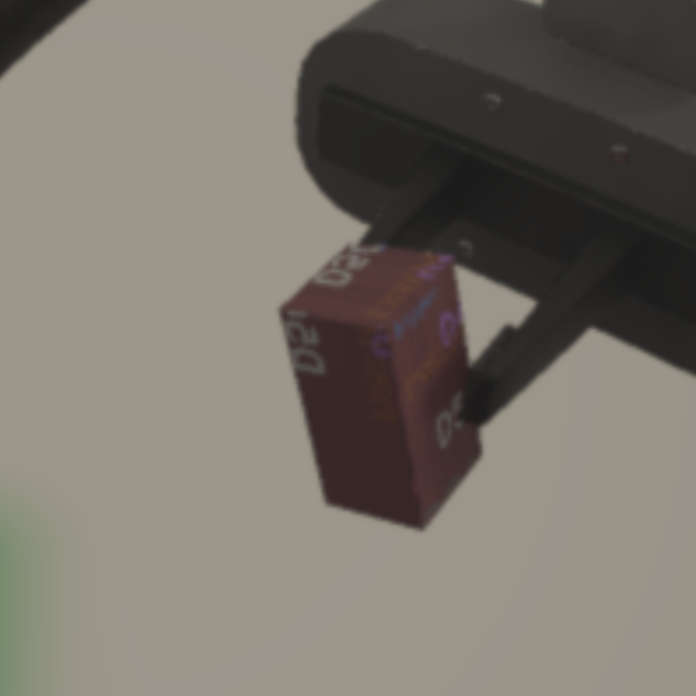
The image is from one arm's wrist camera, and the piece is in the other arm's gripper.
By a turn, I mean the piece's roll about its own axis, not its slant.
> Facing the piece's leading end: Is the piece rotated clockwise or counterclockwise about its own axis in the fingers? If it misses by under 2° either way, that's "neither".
Counterclockwise
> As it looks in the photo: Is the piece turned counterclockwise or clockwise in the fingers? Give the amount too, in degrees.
Counterclockwise, 19°
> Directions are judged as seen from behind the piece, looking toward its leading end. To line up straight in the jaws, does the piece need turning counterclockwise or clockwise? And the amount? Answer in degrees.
Counterclockwise, 19°
